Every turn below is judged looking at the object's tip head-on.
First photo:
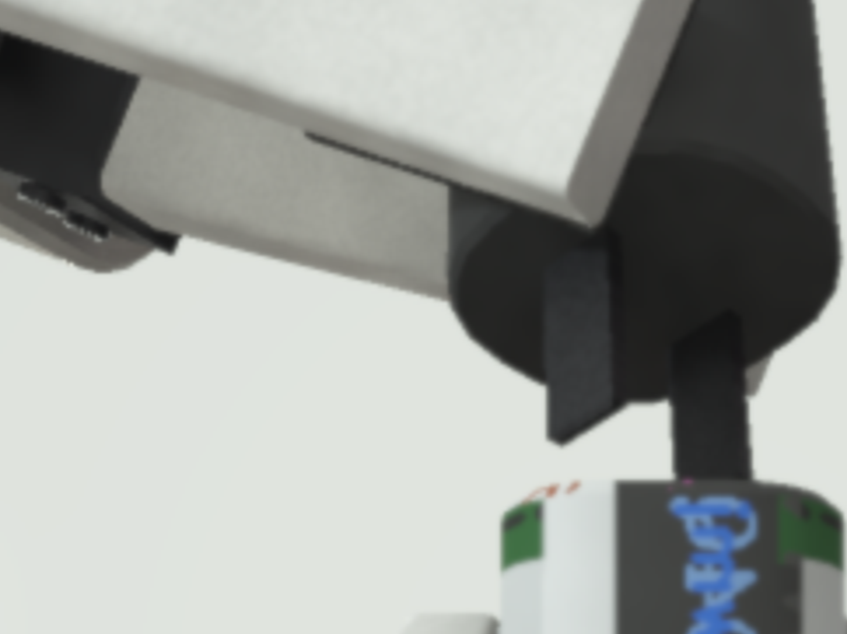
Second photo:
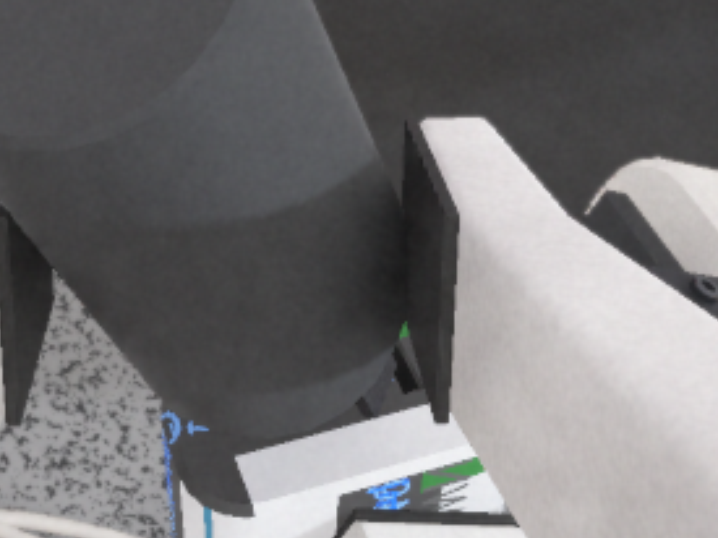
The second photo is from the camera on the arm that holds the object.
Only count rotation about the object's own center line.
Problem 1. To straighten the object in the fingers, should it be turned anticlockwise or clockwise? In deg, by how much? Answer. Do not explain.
Clockwise, 24°
